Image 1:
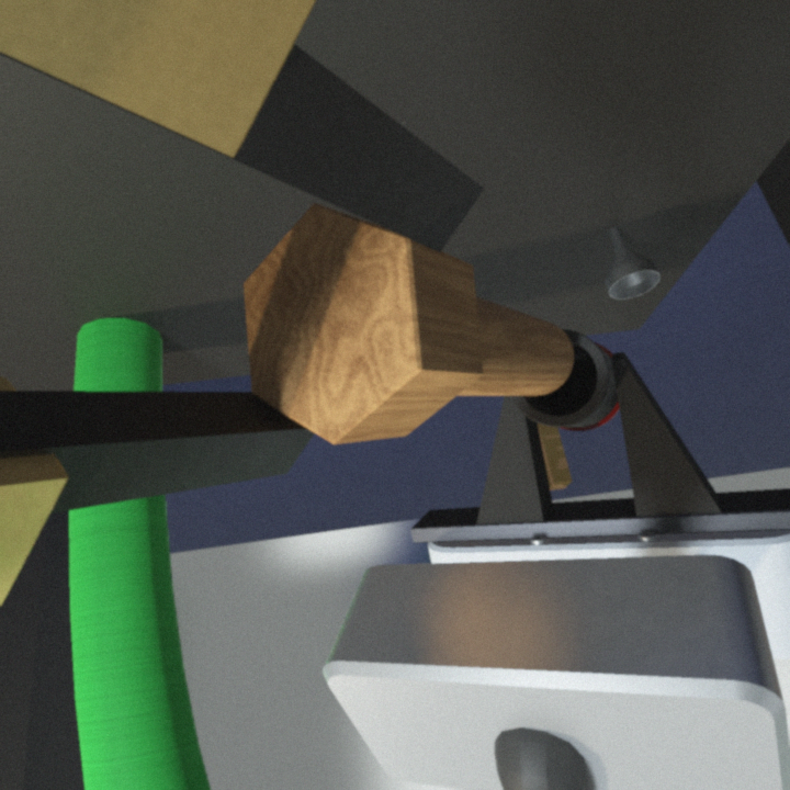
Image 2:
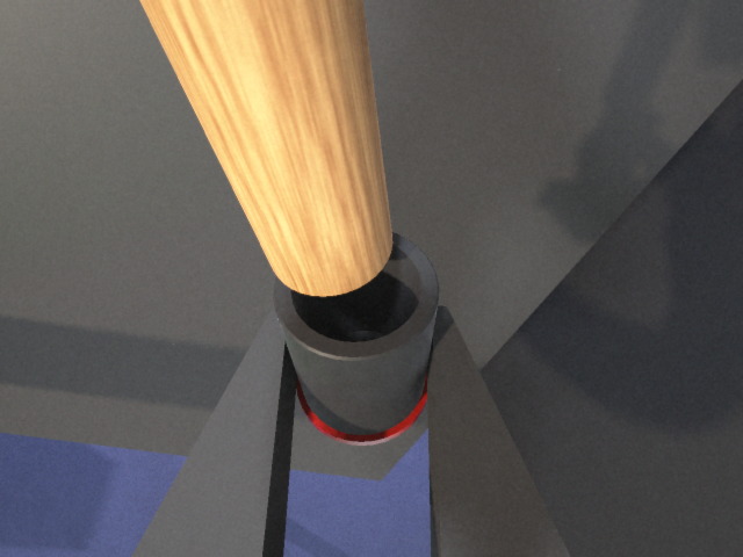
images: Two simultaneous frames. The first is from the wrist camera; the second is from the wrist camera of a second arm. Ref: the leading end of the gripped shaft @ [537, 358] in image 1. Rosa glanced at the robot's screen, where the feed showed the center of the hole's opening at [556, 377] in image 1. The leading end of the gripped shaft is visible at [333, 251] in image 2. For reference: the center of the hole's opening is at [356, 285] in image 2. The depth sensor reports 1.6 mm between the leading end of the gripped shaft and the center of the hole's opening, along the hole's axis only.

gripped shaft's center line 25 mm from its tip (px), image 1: [508, 353]
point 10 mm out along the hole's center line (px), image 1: [550, 375]
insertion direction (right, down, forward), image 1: [0.44, 0.05, 0.90]
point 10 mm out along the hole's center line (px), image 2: [353, 248]
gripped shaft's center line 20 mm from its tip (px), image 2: [308, 167]
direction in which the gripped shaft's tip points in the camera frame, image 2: [0.10, 0.56, 0.82]
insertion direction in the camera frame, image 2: [0.00, 0.59, 0.81]
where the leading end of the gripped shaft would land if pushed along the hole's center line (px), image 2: [333, 256]
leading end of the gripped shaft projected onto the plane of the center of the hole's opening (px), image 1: [539, 358]
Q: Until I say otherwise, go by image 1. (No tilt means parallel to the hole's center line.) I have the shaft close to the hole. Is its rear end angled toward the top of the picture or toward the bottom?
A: Bottom
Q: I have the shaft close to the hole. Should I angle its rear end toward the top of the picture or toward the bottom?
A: Top
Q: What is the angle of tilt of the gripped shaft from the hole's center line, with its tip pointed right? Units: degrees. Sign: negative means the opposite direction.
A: 5
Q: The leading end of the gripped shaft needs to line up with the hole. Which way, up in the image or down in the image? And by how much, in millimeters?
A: 6 mm down
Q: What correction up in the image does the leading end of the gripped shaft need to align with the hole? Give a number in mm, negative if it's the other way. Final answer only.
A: -6
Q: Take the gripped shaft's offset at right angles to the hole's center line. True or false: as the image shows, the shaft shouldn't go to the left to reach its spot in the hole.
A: True
